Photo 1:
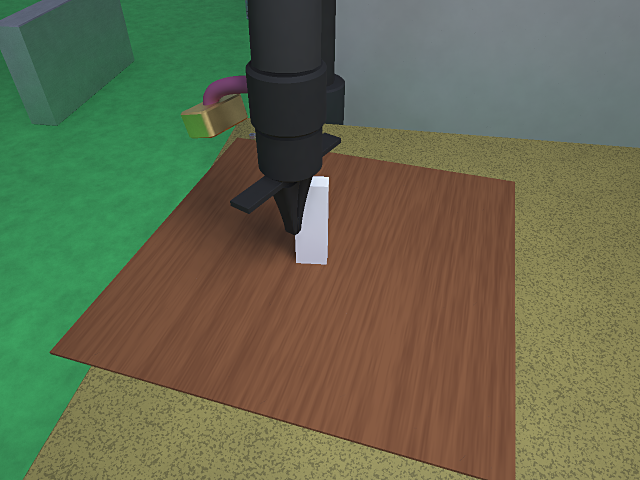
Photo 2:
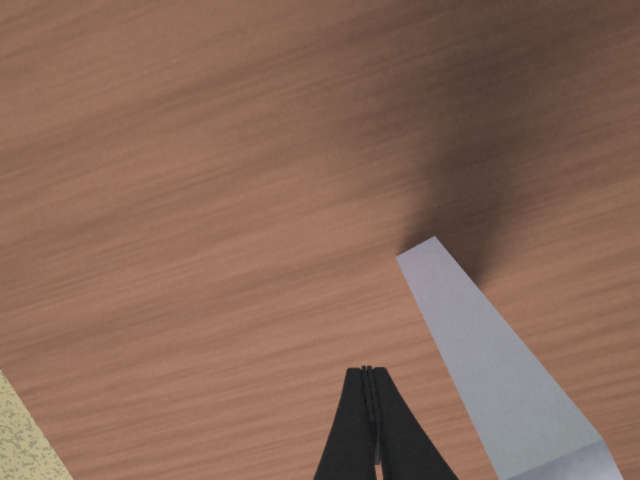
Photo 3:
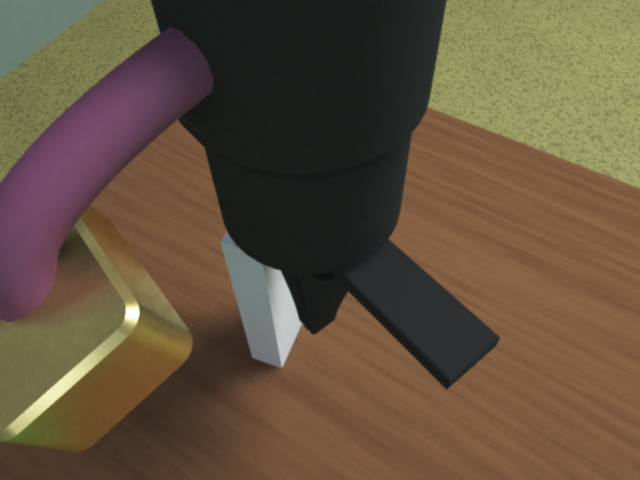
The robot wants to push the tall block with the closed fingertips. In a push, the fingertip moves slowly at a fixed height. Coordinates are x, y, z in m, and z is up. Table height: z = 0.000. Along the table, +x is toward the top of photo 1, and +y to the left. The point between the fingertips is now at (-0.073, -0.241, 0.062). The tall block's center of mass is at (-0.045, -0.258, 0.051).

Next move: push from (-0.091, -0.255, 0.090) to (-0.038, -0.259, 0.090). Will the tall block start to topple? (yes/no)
yes

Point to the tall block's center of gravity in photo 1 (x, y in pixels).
(311, 222)
